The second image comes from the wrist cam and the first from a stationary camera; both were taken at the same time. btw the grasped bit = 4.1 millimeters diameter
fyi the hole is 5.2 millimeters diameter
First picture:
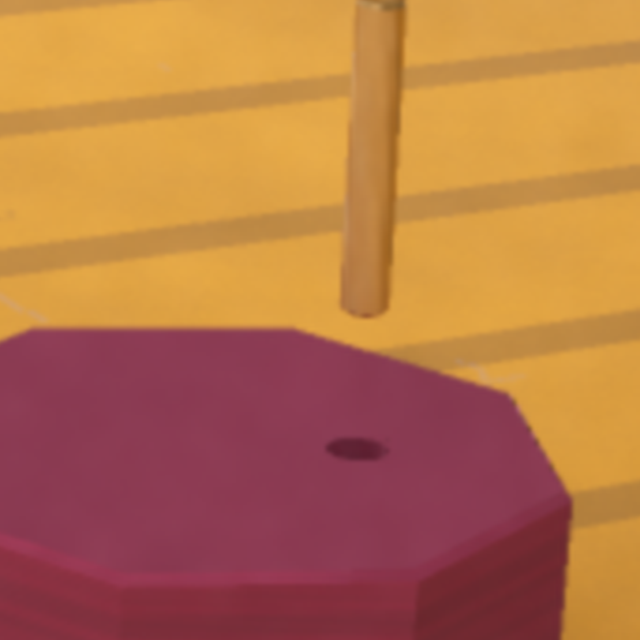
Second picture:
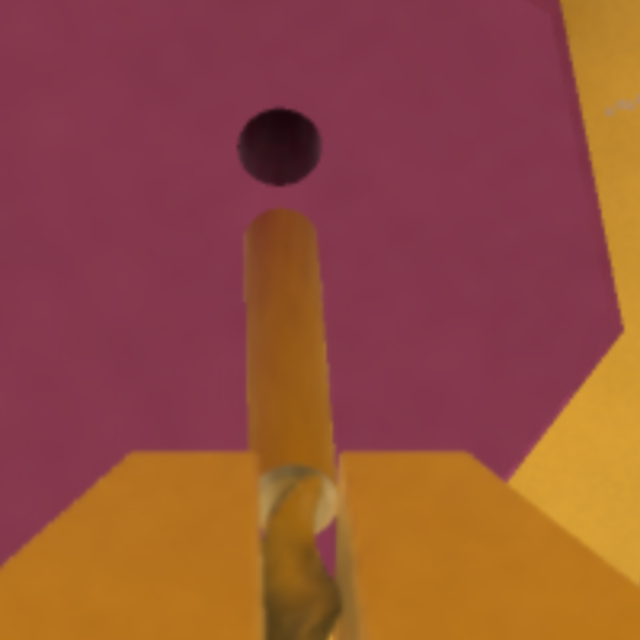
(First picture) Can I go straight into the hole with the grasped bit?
Yes. It's lined up and straight, so push it straight in.
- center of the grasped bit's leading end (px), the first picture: (364, 310)
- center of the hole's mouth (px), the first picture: (357, 449)
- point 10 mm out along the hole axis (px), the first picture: (364, 337)
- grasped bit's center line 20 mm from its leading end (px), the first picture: (376, 80)
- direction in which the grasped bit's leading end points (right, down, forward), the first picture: [-0.11, 0.91, 0.40]
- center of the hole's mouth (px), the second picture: (279, 147)
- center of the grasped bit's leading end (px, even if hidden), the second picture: (280, 237)
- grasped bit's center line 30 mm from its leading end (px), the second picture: (295, 545)
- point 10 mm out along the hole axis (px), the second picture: (283, 219)
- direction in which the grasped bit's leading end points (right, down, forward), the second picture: [0.00, -0.50, 0.87]
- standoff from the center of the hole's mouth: 12.4 mm
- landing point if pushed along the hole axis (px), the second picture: (276, 147)
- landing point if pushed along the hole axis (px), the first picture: (355, 448)
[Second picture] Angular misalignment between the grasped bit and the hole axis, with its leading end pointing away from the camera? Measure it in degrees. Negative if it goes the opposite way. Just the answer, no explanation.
-1
